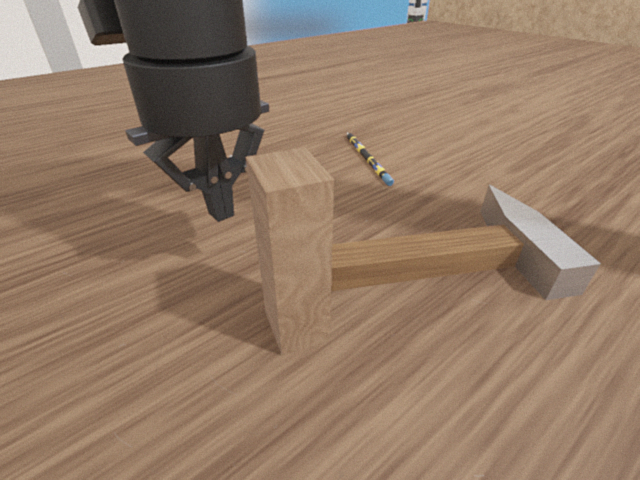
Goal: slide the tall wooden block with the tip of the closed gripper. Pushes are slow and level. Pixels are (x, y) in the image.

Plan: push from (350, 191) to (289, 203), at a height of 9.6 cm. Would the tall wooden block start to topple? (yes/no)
yes

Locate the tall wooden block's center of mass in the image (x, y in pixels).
(292, 259)
